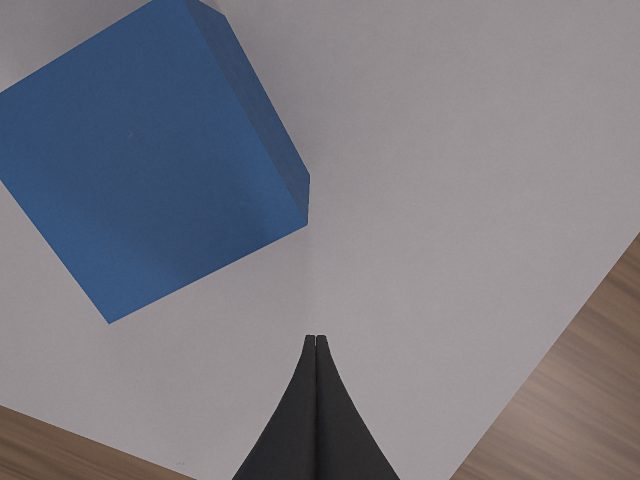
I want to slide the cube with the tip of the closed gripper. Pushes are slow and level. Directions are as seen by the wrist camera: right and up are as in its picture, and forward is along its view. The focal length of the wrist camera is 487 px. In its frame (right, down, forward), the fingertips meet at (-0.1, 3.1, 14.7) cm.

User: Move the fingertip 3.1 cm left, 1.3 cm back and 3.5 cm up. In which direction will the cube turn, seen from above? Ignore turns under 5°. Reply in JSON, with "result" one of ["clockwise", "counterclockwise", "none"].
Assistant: {"result": "none"}
